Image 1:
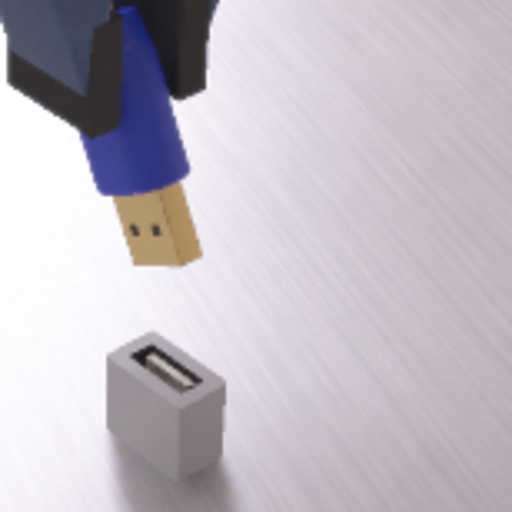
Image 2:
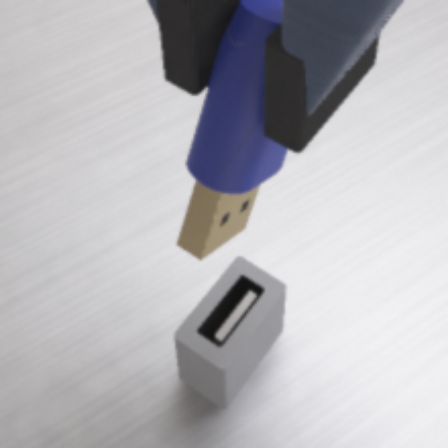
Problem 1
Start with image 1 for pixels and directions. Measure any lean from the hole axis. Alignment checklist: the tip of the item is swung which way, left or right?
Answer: right
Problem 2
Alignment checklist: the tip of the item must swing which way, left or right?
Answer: left
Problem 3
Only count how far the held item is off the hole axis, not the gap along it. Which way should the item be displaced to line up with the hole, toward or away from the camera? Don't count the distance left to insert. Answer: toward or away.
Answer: away
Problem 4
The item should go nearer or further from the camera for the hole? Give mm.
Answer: Further, 2.7 mm.
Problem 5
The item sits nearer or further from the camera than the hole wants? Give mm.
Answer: Nearer, 2.7 mm.
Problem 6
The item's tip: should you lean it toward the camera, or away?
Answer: away
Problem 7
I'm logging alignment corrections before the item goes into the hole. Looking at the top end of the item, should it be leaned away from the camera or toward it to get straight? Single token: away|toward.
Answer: toward
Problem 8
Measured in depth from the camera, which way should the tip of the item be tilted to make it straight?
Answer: Away from the camera
